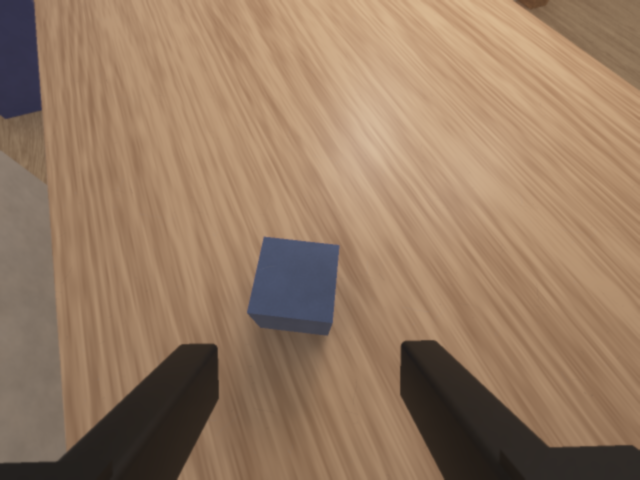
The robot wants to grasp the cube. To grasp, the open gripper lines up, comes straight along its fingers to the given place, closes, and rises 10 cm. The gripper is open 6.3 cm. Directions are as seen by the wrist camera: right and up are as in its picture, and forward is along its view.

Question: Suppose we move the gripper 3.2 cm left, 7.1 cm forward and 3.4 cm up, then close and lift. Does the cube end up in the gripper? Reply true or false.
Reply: false

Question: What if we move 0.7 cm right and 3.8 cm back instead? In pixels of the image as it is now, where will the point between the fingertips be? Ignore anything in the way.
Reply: (338, 450)

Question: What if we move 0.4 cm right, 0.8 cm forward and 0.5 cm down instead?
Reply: (321, 374)
